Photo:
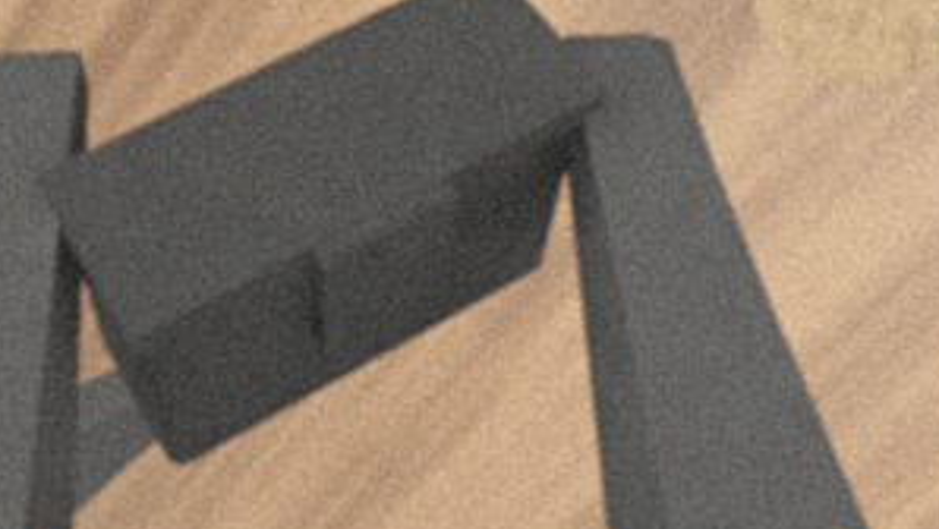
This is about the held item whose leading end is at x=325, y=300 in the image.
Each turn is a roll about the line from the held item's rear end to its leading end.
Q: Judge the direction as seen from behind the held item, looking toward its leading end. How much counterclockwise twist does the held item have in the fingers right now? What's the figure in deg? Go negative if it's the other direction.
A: +29
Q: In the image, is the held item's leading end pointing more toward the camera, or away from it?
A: away
